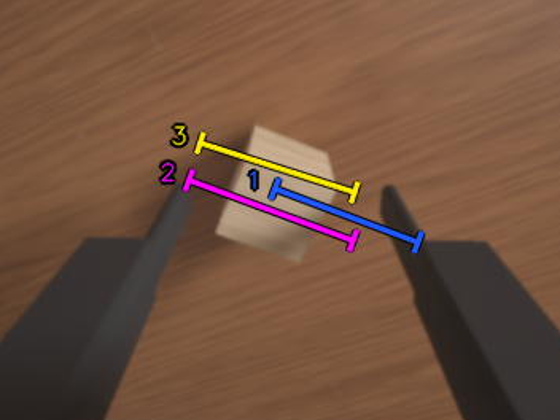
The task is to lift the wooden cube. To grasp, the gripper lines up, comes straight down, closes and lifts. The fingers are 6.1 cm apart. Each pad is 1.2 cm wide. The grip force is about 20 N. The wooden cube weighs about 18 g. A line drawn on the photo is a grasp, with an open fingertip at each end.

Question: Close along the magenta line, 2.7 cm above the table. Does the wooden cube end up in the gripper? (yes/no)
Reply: yes
